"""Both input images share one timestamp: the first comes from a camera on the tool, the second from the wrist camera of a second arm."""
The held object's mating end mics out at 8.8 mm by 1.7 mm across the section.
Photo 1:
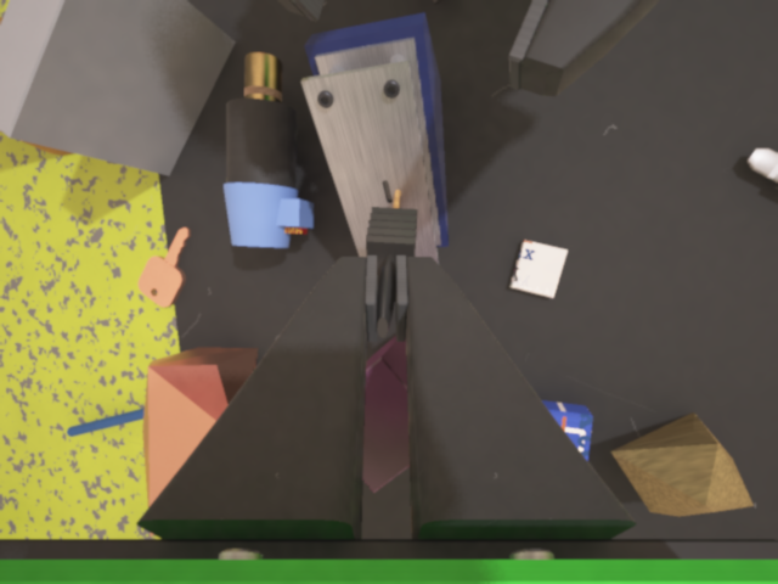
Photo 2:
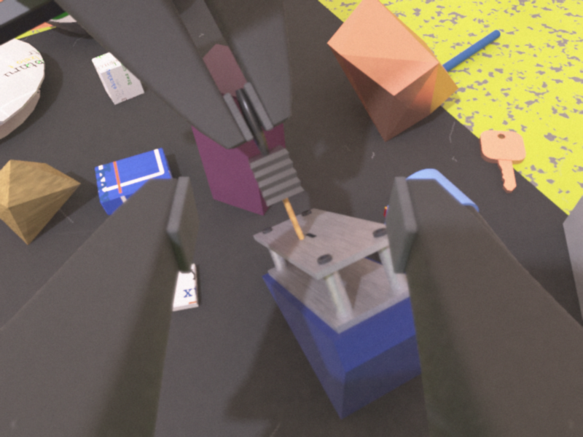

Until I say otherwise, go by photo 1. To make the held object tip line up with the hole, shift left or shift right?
left

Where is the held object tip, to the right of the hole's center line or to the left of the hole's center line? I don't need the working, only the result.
right

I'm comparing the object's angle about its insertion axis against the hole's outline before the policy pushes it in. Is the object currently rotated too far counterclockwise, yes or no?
No.

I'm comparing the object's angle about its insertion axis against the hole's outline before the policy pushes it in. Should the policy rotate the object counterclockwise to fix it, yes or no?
Yes.

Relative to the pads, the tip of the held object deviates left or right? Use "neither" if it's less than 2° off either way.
right

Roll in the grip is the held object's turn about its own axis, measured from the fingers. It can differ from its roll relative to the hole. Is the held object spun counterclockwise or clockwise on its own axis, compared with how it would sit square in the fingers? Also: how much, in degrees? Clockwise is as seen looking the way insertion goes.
0°

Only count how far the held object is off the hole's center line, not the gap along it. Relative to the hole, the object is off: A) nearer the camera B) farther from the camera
B

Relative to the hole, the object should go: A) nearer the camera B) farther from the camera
A

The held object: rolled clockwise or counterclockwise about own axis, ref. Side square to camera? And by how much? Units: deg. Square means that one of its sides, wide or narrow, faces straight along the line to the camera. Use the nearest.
4° counterclockwise

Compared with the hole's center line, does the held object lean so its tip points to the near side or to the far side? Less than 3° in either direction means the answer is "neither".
far side

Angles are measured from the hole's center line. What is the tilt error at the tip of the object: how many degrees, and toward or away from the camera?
4° away from the camera
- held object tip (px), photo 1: (397, 200)
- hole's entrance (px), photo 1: (387, 192)
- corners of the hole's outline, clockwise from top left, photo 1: (381, 180), (387, 180), (393, 202), (387, 203)
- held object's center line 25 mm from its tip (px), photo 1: (391, 247)
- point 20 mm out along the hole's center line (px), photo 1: (379, 231)
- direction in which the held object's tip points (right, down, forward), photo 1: [0.08, -0.71, 0.70]
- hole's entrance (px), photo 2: (310, 235)
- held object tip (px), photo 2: (300, 236)
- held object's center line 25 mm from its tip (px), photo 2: (274, 173)
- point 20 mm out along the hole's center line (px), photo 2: (291, 183)
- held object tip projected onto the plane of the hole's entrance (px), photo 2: (301, 237)
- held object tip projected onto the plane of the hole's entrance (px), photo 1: (397, 199)
